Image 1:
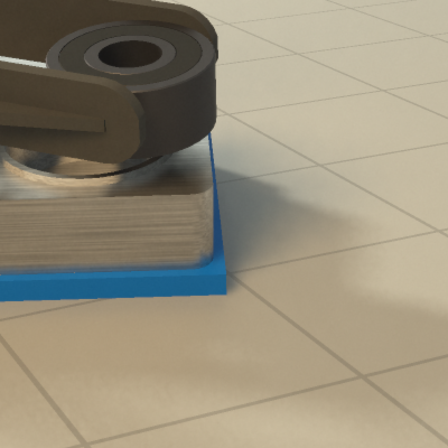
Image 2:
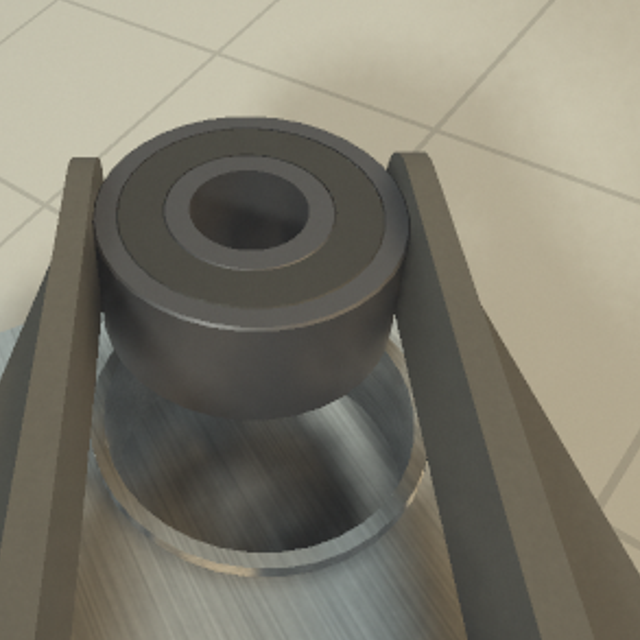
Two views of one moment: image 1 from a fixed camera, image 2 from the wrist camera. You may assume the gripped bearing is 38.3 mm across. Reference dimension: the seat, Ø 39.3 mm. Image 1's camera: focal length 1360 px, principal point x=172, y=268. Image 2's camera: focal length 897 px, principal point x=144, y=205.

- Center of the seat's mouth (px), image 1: x=85, y=136
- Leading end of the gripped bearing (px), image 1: x=134, y=119
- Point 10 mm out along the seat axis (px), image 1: x=83, y=97
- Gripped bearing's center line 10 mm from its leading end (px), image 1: x=131, y=79
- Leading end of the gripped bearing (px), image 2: x=245, y=299
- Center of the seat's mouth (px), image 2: x=255, y=406
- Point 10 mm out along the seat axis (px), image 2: x=255, y=357
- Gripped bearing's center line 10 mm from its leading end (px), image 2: x=247, y=246
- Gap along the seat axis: 6.5 mm
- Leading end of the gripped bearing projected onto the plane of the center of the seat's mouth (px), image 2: x=246, y=331
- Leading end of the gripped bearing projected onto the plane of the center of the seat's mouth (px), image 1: x=135, y=144

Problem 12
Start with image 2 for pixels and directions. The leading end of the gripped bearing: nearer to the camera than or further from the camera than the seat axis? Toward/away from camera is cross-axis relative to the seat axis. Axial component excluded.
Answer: Further

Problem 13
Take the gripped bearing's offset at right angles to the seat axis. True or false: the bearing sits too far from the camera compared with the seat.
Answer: True

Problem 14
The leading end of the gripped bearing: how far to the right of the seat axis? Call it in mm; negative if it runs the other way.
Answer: -1.1

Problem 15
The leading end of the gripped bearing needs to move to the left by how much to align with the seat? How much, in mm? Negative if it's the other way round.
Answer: -1.1

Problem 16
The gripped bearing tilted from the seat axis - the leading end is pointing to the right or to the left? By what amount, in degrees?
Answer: Left, 2.2 deg

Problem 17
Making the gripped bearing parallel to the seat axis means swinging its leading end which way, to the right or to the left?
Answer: Right
